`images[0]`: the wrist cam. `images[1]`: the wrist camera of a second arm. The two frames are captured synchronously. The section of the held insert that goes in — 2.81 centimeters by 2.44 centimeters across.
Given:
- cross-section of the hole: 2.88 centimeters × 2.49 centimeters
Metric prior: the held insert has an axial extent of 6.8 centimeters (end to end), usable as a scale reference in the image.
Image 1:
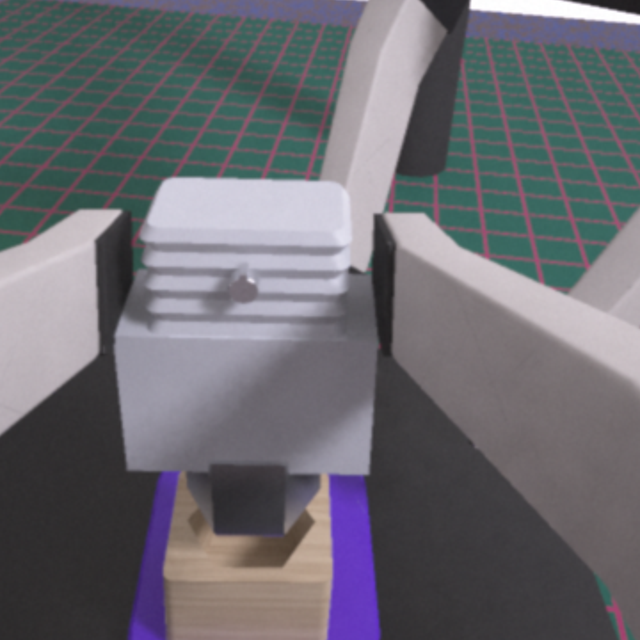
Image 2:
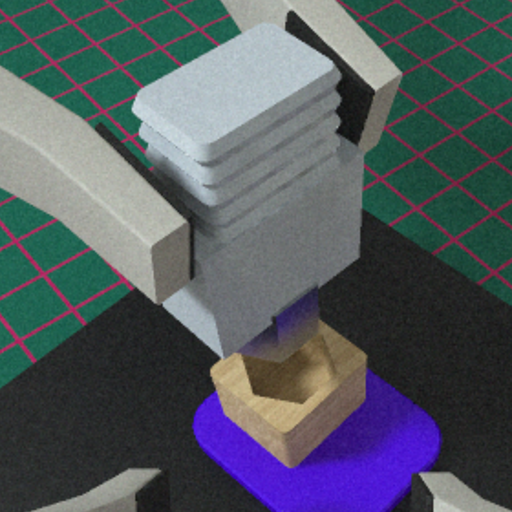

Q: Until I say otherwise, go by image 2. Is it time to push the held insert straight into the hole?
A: No. Move the held insert 3.5 mm right and 3.7 mm to the near side. Then guide it straight in.
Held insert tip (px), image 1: (253, 492)
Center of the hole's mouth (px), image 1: (251, 520)
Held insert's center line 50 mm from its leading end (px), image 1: (250, 292)
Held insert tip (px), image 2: (269, 324)
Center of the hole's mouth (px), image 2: (288, 363)
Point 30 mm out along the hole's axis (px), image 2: (278, 294)
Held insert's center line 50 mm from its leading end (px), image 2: (249, 166)
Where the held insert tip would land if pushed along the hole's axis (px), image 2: (275, 355)
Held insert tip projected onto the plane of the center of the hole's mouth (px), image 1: (252, 539)

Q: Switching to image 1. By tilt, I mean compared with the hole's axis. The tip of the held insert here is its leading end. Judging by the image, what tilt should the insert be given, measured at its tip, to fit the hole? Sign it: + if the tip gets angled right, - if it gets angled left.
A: -2°

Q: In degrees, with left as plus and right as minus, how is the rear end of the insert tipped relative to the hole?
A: +2°

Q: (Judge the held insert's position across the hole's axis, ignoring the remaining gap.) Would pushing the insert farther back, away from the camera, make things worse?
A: No

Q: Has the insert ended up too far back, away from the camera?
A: No
